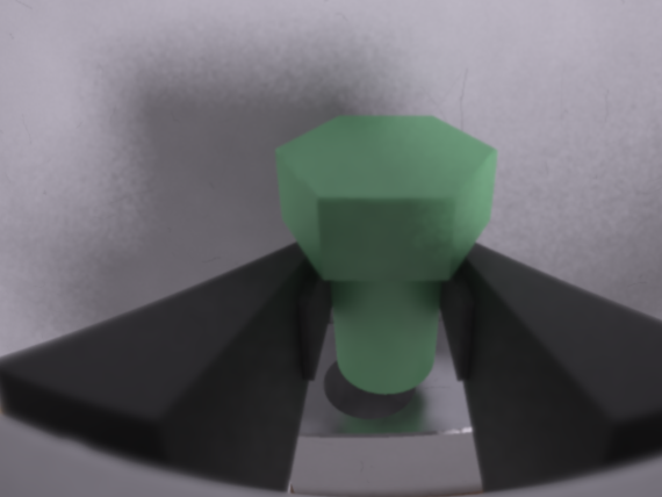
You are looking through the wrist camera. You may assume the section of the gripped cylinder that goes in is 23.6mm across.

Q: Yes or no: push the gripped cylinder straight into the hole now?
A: No. Shift the gripped cylinder 4.2 mm left. Then guide it straight in.
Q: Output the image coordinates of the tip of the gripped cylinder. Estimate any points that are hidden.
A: [385, 361]
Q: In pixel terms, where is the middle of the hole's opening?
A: [369, 382]
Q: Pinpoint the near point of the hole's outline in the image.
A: [369, 419]
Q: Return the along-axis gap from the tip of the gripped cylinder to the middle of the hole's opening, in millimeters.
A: 8.6 mm
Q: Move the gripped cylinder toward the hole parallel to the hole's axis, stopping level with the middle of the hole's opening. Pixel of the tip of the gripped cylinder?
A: [385, 381]
